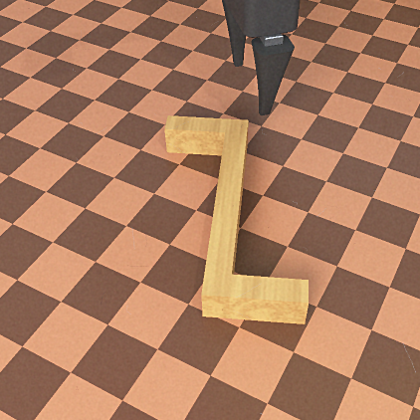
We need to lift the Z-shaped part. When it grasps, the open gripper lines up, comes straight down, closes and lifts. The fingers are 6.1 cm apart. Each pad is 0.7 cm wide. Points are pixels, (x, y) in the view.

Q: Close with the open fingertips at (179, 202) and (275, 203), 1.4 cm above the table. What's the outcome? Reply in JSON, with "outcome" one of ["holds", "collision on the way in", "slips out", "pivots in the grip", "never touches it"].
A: {"outcome": "holds"}
